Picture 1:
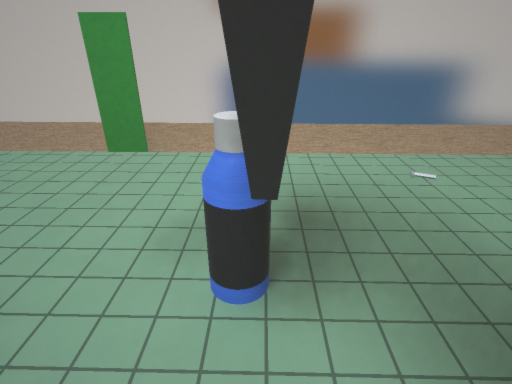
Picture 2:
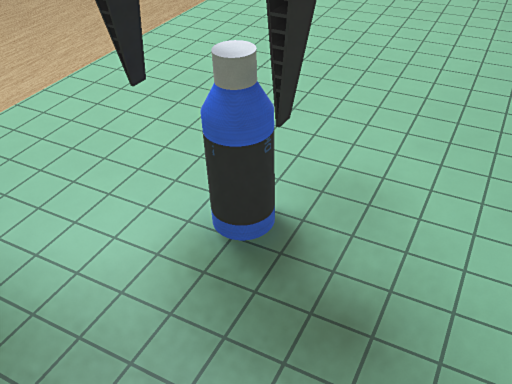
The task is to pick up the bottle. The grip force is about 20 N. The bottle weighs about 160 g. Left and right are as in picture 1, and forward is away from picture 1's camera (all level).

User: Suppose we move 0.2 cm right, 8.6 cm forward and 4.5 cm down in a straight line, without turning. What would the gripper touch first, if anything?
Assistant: The bottle
